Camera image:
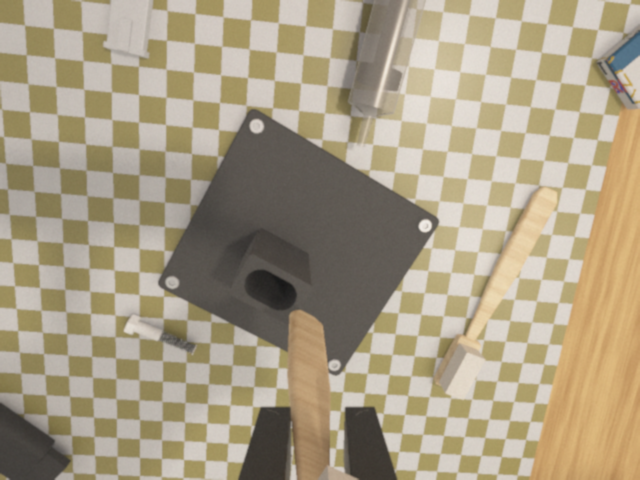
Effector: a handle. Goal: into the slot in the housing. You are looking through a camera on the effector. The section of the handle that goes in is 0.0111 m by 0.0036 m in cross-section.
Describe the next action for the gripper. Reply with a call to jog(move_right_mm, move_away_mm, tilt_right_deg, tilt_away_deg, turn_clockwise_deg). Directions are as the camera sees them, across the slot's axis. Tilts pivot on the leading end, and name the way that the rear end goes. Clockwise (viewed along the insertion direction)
jog(-11.8, -3.9, 0, 0, 0)
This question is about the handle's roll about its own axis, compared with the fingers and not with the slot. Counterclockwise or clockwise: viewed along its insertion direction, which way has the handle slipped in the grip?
It has slipped clockwise in the grip.
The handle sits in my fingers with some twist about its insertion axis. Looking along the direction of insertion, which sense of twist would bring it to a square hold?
Counterclockwise
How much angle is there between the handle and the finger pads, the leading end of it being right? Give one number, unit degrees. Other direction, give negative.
-2
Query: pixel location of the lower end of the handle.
(306, 316)
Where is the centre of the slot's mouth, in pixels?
(270, 290)
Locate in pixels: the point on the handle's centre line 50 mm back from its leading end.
(310, 419)
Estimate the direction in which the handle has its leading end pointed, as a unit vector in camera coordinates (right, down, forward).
[-0.04, -0.24, 0.97]
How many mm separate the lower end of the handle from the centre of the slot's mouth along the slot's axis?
11.1 mm
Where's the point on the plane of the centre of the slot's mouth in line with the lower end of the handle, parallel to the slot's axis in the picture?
(305, 302)
